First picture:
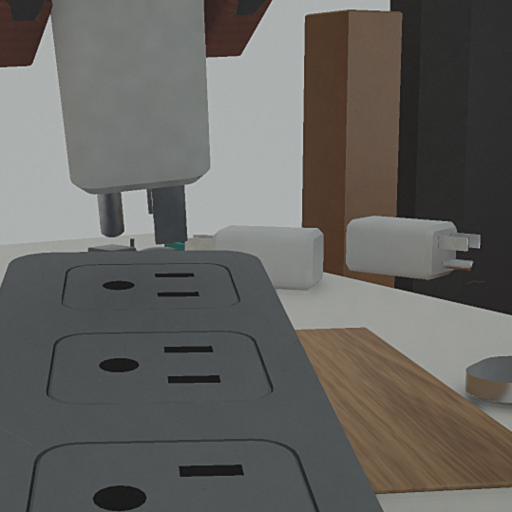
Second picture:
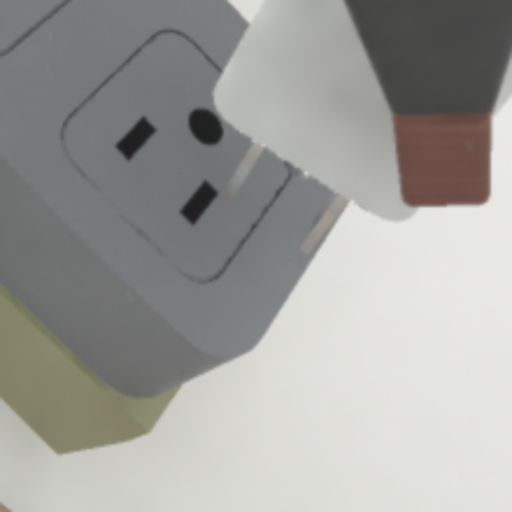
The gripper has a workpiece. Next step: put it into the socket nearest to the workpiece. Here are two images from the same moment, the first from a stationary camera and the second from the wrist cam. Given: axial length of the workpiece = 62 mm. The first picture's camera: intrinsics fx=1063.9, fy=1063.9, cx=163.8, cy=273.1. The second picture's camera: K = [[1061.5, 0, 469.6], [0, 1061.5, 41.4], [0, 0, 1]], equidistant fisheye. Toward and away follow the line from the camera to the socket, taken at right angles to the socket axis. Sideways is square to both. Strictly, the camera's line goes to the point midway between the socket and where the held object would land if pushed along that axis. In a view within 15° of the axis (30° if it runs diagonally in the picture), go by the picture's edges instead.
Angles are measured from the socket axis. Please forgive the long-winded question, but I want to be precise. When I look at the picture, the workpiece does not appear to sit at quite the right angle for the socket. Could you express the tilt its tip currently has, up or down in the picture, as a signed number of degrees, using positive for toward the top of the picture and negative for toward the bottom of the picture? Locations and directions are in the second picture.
-16°
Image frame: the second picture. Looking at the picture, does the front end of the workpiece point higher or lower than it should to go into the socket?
lower
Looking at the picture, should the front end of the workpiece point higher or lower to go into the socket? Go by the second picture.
higher
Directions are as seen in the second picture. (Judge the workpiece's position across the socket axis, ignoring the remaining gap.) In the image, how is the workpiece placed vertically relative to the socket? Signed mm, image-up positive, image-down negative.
-13 mm
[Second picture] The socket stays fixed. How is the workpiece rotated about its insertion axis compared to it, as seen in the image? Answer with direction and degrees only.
counterclockwise 4 degrees
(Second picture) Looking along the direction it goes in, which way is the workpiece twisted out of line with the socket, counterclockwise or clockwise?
It's twisted 4° counterclockwise out of line.
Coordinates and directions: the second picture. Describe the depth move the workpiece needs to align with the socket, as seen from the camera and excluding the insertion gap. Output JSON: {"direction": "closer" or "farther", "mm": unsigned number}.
{"direction": "closer", "mm": 4}
